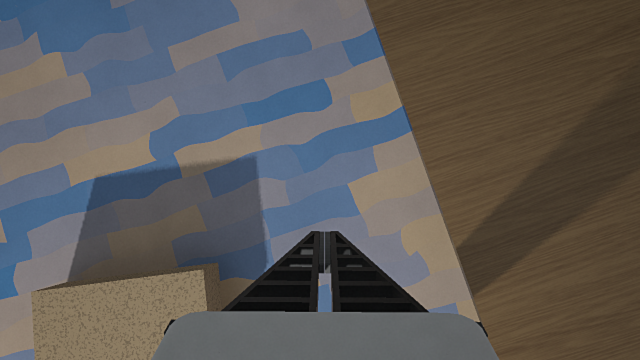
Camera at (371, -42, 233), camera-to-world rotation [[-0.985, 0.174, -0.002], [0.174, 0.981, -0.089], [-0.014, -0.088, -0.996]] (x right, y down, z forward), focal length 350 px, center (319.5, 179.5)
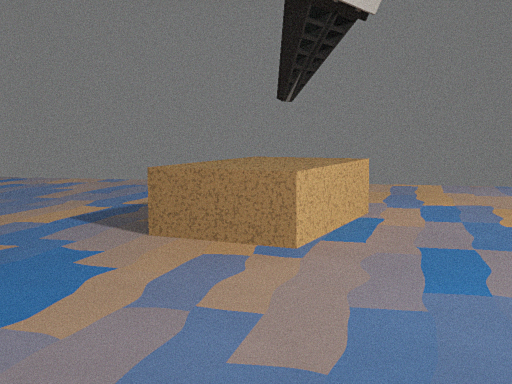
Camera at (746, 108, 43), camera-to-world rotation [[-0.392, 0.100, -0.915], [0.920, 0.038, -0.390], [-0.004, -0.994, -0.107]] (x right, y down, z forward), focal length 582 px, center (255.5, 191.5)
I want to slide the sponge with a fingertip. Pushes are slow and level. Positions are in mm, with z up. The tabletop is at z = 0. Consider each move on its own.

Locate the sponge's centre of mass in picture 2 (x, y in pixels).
(271, 192)

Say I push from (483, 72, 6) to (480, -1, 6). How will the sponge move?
It slides, and turns counterclockwise by about 25° (seen from above).

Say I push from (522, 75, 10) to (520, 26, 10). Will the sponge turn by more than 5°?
Yes

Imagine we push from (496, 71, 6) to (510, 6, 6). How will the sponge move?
It slides, and turns clockwise by about 20° (seen from above).

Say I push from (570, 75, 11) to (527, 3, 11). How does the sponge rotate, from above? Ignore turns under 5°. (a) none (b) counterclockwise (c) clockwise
c
